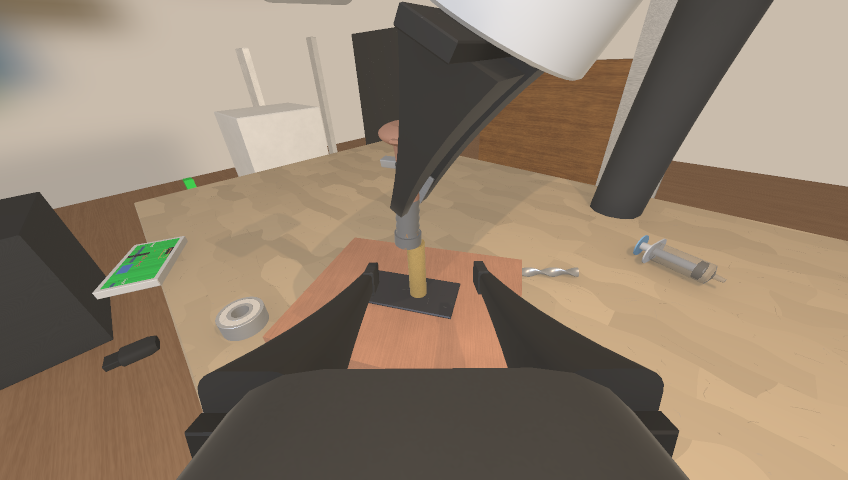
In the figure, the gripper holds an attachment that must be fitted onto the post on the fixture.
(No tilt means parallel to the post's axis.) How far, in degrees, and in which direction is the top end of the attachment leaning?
3° to the right

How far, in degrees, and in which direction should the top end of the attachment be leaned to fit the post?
3° to the left

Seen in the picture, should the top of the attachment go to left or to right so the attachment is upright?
left

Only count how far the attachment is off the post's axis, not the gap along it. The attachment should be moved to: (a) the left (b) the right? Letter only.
b

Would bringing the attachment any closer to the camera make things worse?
Yes

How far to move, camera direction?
2.1 mm away from the camera.
